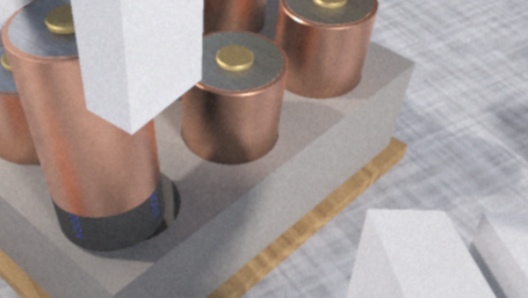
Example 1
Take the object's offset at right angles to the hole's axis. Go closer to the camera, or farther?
Farther.
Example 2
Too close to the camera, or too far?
Too close.
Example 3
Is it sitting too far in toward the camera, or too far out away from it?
Too far in toward the camera
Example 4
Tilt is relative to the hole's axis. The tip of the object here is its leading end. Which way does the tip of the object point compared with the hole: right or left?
Right
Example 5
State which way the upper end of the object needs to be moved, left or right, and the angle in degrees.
Right, 4 degrees
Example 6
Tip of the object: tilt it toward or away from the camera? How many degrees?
Away, 4°
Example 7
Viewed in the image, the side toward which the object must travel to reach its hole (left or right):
Right
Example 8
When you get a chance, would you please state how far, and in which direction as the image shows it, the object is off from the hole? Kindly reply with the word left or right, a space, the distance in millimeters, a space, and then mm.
left 4.1 mm
